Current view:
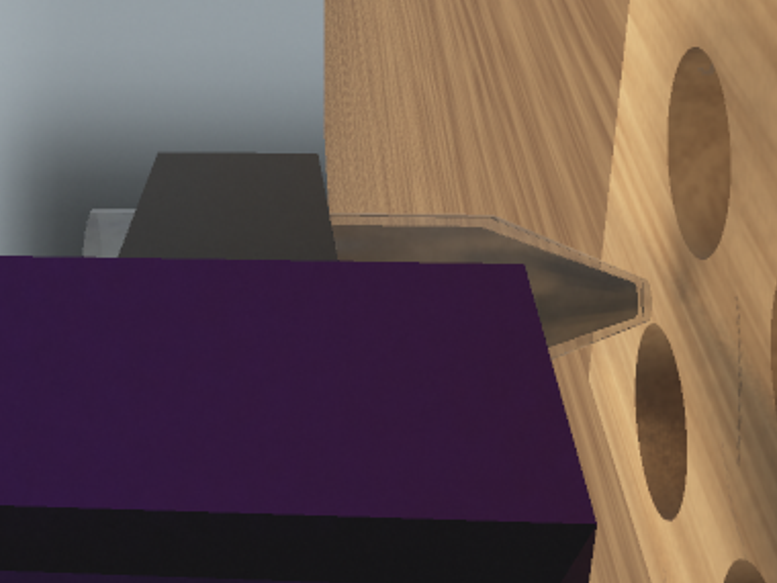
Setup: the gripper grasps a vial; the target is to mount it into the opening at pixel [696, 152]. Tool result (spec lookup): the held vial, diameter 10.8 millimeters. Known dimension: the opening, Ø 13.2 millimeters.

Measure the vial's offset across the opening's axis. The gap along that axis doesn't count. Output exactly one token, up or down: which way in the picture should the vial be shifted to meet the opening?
up

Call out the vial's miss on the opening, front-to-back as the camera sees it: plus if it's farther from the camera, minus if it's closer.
+5.2 mm

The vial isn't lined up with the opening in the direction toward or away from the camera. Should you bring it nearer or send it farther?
Nearer

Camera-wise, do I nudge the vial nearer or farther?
nearer
